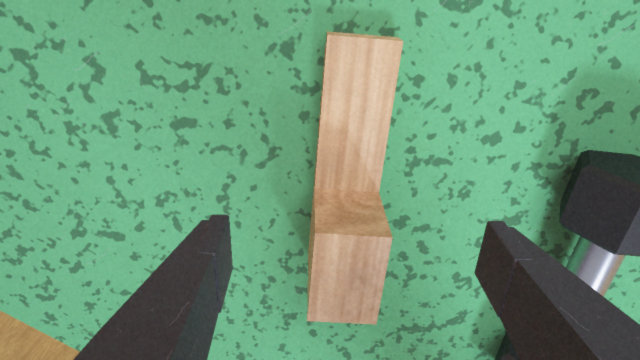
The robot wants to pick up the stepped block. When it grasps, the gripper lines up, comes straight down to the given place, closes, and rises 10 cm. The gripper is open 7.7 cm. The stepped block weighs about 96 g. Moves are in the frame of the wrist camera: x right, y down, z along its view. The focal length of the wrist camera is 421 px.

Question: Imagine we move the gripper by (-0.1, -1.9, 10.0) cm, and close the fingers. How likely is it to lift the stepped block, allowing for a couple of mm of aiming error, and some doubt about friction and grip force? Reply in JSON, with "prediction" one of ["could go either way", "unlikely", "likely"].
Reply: {"prediction": "could go either way"}

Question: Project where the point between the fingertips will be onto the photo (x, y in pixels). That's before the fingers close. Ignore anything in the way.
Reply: (339, 182)

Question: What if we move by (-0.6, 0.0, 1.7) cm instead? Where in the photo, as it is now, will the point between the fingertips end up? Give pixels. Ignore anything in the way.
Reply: (336, 237)

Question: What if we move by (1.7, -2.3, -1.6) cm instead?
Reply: (422, 169)
